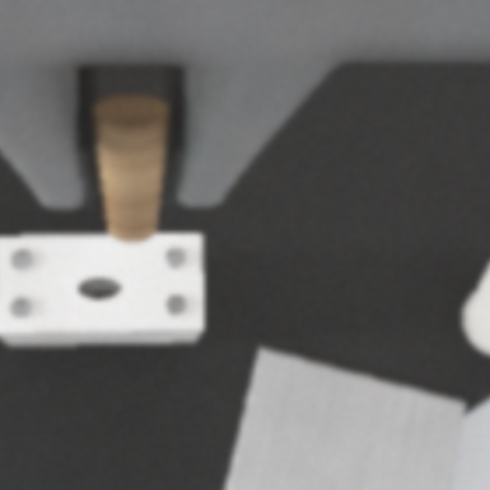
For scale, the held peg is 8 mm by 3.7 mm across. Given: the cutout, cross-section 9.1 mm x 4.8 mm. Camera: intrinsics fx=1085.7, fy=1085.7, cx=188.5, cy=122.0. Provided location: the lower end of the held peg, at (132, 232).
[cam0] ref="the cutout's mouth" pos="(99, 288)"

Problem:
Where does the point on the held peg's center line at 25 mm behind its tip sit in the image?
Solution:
(132, 203)

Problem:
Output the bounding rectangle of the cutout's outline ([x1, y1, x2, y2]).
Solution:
[77, 276, 121, 300]

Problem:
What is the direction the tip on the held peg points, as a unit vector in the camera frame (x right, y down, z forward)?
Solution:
[-0.05, 0.27, 0.96]

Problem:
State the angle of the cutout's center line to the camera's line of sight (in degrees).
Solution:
7.4

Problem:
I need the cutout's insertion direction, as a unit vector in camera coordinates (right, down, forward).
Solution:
[-0.05, 0.27, 0.96]

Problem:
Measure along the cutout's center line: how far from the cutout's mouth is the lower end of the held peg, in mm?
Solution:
Can't tell exactly when looking along the axis: probably 28 to 52 mm. A side view would settle it.

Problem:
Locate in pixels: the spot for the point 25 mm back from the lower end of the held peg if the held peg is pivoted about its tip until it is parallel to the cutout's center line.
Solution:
(132, 203)

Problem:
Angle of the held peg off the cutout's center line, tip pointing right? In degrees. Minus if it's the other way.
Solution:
0.0

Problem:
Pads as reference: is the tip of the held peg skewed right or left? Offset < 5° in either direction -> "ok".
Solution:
ok

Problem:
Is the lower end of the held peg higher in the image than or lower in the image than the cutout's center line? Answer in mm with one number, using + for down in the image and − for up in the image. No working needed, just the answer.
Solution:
-4.9
